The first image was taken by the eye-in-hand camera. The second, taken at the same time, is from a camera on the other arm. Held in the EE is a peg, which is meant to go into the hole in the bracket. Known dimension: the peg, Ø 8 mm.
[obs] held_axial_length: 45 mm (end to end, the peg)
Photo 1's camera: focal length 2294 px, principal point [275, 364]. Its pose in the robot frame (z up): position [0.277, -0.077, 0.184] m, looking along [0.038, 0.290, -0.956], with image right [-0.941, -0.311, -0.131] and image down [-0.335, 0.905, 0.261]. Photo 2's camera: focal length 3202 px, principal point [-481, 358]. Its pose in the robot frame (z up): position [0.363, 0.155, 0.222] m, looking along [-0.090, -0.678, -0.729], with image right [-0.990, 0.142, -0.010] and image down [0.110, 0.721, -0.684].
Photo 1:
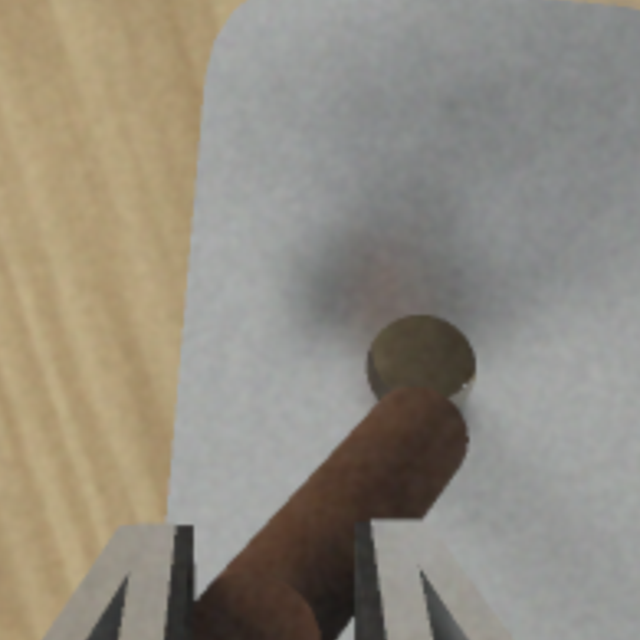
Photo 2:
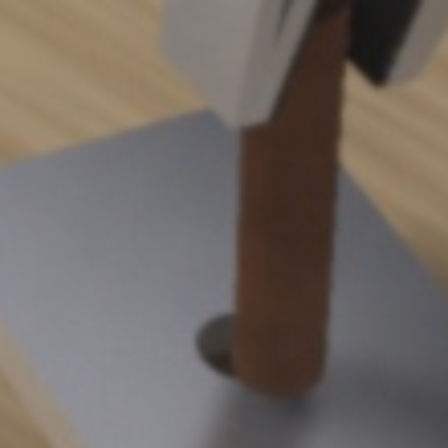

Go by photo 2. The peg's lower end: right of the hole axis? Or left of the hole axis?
right
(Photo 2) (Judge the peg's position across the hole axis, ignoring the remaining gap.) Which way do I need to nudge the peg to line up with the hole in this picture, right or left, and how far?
Left, 3.3 mm
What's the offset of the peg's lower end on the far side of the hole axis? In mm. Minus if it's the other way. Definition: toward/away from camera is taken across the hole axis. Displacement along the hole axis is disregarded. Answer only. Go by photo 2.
-3.4
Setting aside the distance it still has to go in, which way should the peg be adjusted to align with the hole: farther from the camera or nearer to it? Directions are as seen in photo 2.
Farther
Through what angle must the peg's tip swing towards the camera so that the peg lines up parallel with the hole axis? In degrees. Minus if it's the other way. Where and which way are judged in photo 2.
5
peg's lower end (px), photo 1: [417, 437]
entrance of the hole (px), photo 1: [421, 368]
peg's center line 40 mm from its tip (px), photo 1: [275, 611]
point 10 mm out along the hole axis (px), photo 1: [411, 404]
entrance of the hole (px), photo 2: [243, 346]
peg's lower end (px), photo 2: [279, 362]
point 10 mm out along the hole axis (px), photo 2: [261, 267]
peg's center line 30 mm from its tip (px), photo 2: [291, 122]
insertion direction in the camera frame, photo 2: [0.01, 0.68, 0.73]
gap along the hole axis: 2.5 mm
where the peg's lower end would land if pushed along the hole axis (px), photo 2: [274, 382]
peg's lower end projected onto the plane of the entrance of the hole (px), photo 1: [419, 427]
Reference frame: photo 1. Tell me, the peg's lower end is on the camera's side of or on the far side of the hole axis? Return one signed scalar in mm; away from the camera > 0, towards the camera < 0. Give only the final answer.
4.6
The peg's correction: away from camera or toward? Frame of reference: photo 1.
Toward the camera.
